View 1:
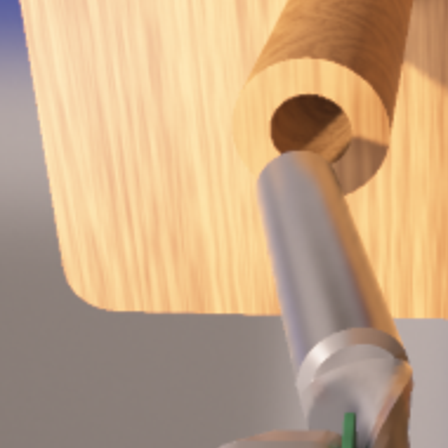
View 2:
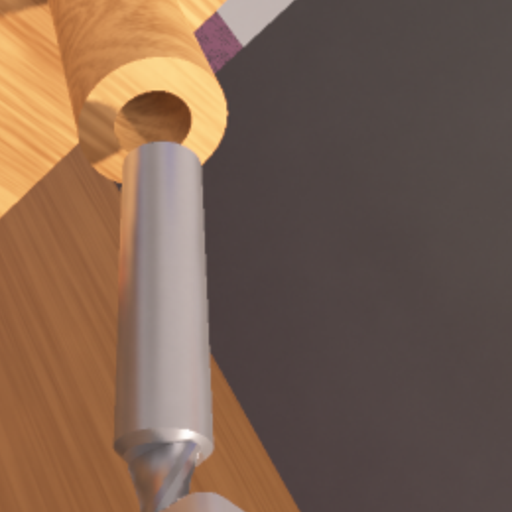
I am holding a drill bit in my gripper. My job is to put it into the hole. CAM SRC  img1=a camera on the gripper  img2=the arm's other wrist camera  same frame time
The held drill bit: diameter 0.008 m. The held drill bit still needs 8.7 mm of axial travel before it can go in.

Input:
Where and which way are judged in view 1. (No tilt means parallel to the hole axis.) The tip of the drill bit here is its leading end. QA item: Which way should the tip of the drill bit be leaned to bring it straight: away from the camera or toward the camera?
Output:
The tip should be leaned 8° toward the camera.
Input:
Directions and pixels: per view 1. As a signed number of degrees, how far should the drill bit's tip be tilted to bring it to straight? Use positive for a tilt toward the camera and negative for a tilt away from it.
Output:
+8°
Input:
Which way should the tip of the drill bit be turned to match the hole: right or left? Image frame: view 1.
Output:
Right
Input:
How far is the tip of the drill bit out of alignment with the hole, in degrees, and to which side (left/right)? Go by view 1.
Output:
15 degrees, left
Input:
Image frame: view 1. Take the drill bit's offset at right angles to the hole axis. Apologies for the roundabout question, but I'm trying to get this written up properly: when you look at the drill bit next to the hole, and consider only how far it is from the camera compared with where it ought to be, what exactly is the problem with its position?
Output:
It's too far from the camera
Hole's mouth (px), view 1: (310, 131)
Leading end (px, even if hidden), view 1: (295, 184)
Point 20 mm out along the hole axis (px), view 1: (276, 236)
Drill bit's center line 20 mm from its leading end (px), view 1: (329, 297)
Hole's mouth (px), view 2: (153, 125)
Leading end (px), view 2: (161, 162)
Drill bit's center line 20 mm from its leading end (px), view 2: (162, 336)
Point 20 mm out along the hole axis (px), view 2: (194, 241)
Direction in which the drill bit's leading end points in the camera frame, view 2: [0.03, -0.80, 0.61]
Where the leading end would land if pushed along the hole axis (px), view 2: (146, 117)
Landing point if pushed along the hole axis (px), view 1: (309, 143)
